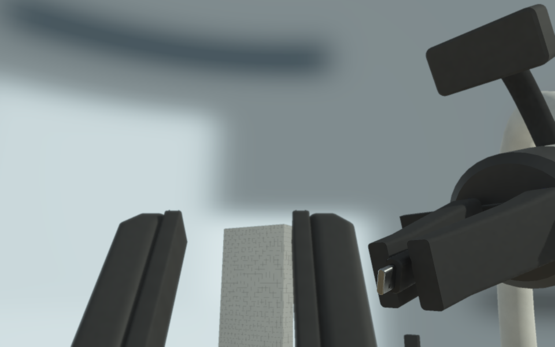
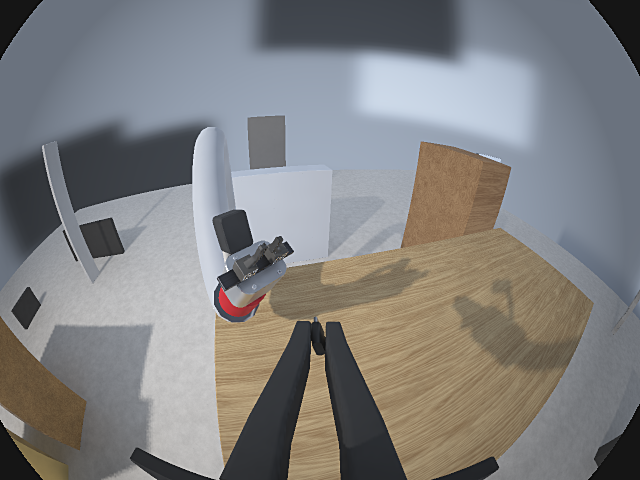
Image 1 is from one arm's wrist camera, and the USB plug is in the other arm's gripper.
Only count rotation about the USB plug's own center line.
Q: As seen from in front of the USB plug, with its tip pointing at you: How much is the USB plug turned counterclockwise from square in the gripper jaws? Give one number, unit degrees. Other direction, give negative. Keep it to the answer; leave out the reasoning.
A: -19
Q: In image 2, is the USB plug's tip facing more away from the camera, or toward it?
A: Away
